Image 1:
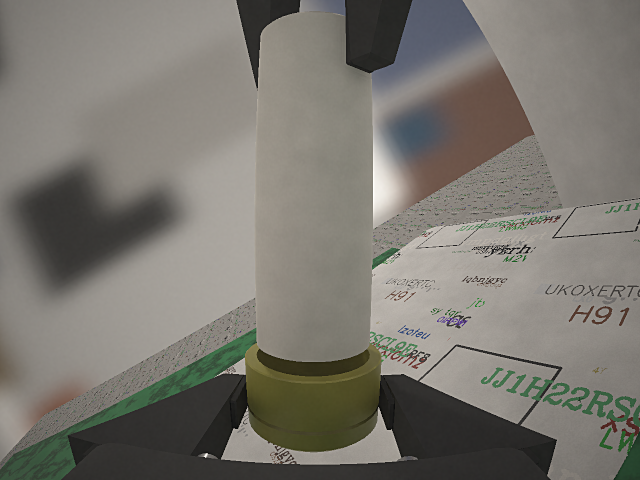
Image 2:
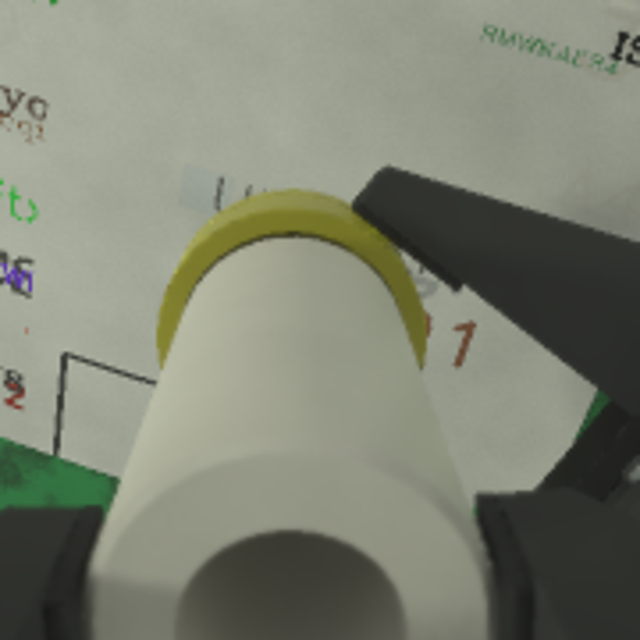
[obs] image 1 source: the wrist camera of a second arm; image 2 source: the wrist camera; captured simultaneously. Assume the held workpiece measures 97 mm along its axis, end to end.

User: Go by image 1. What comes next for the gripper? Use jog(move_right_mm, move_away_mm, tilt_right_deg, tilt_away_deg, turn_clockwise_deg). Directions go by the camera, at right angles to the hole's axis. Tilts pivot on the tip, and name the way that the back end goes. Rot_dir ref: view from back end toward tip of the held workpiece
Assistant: jog(0.0, 0.0, 0, 0, 0)
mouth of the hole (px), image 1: (313, 353)
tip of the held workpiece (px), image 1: (313, 340)
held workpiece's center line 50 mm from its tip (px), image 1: (314, 177)
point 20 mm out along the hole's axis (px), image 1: (313, 291)
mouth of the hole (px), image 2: (291, 341)
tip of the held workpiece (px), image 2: (291, 348)
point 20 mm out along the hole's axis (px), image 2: (291, 376)
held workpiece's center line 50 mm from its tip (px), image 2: (291, 454)
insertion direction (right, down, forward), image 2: [-0.02, -0.01, 1.00]
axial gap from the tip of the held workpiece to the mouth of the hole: 4 mm
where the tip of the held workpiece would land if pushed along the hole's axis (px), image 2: (291, 341)
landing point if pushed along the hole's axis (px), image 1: (313, 353)
